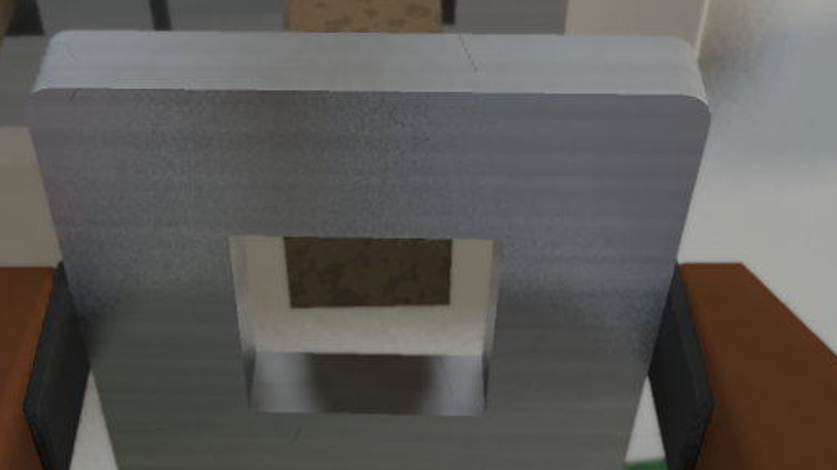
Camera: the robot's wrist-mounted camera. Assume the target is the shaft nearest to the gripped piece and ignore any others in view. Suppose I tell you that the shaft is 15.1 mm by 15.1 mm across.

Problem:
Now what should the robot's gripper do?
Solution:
It's lined up and straight, so slide it straight on.

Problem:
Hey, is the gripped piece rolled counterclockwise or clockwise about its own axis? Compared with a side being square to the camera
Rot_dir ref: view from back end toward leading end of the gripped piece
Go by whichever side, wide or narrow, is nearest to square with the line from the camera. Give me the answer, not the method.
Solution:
Counterclockwise
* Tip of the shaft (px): (368, 247)
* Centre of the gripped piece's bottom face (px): (368, 271)
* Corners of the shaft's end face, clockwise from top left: (277, 183), (455, 179), (450, 305), (290, 308)
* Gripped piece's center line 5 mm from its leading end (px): (367, 310)
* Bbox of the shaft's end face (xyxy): [277, 179, 455, 308]
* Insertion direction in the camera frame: [0.00, -0.74, 0.67]
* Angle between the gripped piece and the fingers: 1.9°
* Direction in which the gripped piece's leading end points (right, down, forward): [0.04, -0.74, 0.67]
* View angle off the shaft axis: 42.2°
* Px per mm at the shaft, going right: 11.2
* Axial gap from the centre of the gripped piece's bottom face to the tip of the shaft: 1.0 mm
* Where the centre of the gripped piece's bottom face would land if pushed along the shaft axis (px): (368, 263)
